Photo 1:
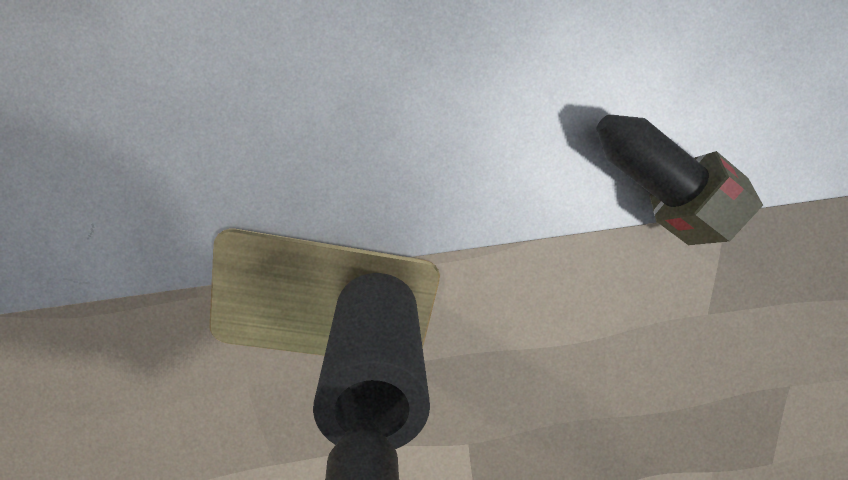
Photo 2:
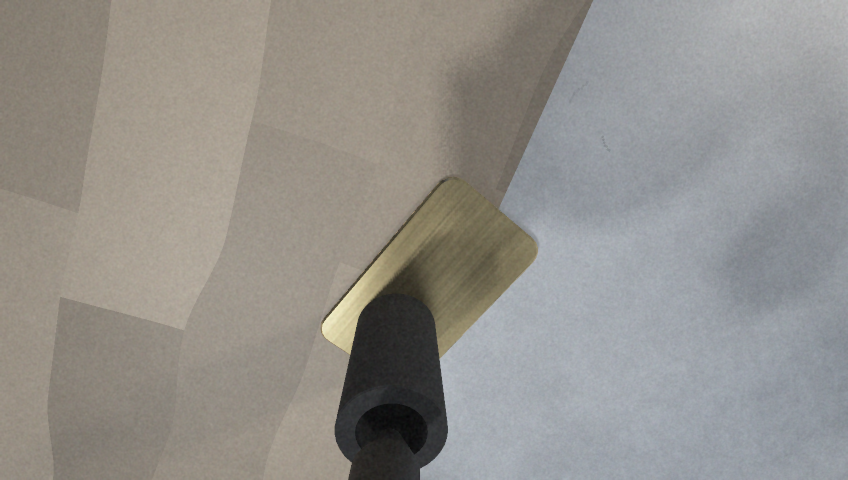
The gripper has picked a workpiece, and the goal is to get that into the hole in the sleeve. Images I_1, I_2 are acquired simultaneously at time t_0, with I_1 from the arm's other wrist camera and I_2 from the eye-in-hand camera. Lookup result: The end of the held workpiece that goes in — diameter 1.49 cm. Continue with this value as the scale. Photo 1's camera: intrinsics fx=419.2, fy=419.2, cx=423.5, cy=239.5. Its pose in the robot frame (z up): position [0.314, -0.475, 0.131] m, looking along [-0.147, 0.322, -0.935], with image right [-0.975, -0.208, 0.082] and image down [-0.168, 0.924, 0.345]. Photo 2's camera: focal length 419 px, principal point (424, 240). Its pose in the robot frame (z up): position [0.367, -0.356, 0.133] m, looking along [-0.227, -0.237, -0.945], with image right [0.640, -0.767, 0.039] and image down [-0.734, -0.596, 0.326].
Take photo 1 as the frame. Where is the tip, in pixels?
(363, 427)
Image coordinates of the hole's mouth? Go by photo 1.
(372, 410)
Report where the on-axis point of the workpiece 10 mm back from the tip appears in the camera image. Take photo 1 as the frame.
(362, 465)
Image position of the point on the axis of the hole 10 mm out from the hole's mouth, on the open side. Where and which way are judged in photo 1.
(370, 444)
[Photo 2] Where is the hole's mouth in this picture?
(391, 433)
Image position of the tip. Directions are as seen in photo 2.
(389, 437)
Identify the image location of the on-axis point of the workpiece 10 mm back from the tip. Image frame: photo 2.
(385, 474)
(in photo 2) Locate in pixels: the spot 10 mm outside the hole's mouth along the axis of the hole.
(390, 467)
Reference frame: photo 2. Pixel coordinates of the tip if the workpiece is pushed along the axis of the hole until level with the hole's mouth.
(390, 425)
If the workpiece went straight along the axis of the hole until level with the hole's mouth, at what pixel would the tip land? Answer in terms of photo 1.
(364, 415)
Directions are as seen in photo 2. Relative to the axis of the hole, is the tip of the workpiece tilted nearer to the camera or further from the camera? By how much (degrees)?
1° nearer
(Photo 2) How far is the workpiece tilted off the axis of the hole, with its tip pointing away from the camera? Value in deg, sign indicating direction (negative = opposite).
-1
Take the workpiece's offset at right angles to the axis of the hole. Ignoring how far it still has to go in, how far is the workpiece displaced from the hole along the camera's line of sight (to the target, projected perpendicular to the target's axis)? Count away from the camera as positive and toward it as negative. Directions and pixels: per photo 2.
-2 mm
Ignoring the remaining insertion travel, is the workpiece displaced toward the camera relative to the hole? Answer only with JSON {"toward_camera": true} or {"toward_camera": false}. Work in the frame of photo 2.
{"toward_camera": true}
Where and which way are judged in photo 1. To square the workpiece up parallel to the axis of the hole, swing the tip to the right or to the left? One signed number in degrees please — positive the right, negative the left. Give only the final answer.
2
